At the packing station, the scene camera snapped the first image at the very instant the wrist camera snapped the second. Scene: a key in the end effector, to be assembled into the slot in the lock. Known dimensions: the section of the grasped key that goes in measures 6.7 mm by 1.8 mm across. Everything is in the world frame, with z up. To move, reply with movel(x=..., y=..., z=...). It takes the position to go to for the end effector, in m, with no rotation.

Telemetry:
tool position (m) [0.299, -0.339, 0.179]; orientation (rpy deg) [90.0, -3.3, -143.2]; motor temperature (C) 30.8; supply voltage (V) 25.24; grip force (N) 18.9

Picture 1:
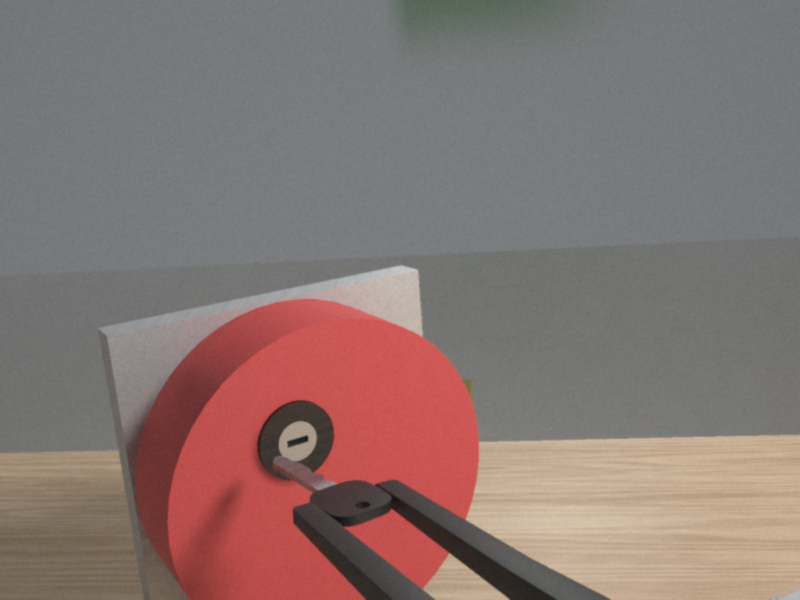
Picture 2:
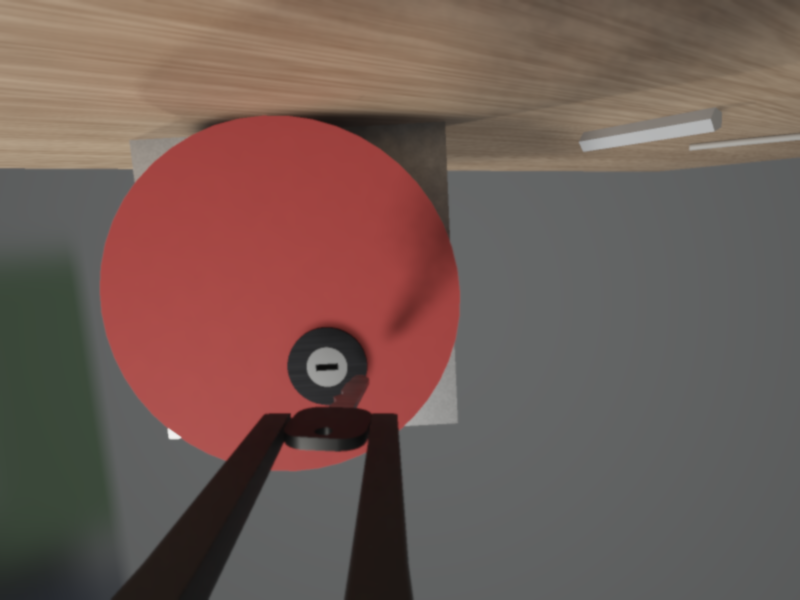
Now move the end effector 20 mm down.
movel(x=0.299, y=-0.339, z=0.159)
